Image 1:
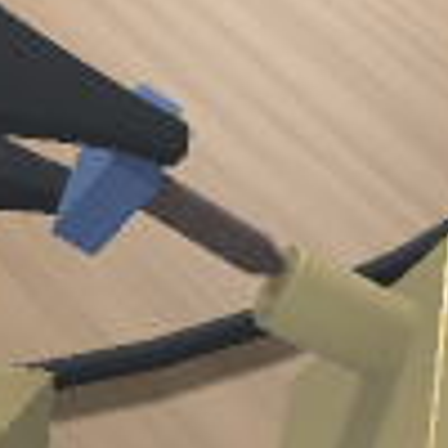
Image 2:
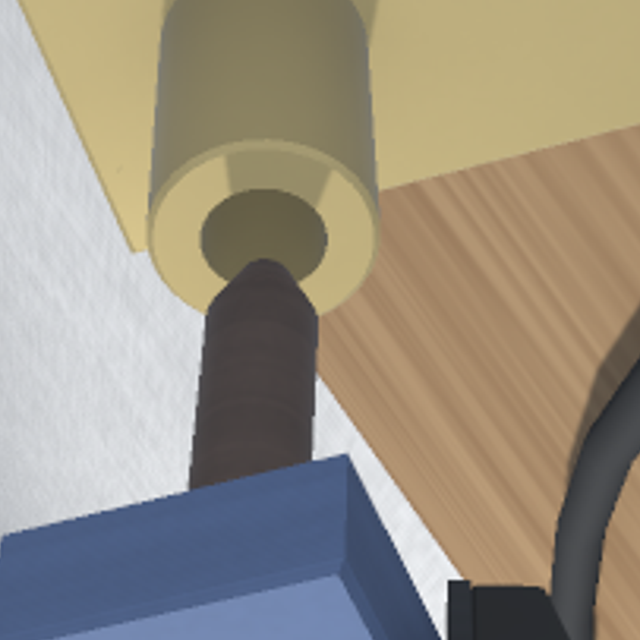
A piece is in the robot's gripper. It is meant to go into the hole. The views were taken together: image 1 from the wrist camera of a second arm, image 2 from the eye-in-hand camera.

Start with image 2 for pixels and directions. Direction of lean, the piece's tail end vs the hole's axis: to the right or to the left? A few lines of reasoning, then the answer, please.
Tip at (265, 278)
20 mm back along its center line: (246, 527)
If it were straight, that would be at (265, 513)
The difference has a component of 18.7 px to the left
At about 19.24 px/mm, that's 18.7 / 19.24 = 1.0 mm
Its tail end leans asin(1.0 / 20) = 3° that way, so its tip points to the right
Answer: left

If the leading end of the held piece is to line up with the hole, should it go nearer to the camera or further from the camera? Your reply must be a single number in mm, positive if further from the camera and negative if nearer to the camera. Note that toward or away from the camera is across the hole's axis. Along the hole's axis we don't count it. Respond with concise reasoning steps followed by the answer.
Image 2: tip at (265, 278), hole at (263, 240)
Image 1: tip at (279, 268), hole at (276, 283)
Let g be the gap along the axis, d the offset away from image 2's camera, and s the offset to the right in image 2
s ≈ 0.1 mm
In image 2 it looks 2.2 mm out along the axis: 0.6 g + 0.8 d = 2.2
In image 1 it looks 0.6 mm out along the axis: 0.95 g + 0.13 d + 0.28 s = 0.6
Solving: g = 0.3 mm, d = 2.6 mm
Answer: -2.6

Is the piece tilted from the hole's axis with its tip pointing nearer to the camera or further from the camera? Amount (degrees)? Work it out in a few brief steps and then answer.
If it were straight, the piece would be seen about 38° from end-on
It's seen about 41° from end-on
Its tail end leans 41 - 38 = 3° further from the camera, so its tip points nearer to the camera
Answer: nearer, 3 degrees
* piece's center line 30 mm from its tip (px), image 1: (110, 165)
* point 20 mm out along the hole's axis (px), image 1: (159, 224)
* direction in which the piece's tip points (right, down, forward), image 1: [0.79, 0.50, 0.36]
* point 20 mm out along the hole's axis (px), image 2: (263, 473)
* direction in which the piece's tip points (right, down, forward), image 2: [0.00, -0.65, 0.76]
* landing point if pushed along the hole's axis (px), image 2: (265, 275)
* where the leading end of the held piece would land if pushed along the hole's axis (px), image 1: (281, 269)

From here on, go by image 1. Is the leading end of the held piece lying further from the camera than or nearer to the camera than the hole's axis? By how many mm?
further, 1.2 mm
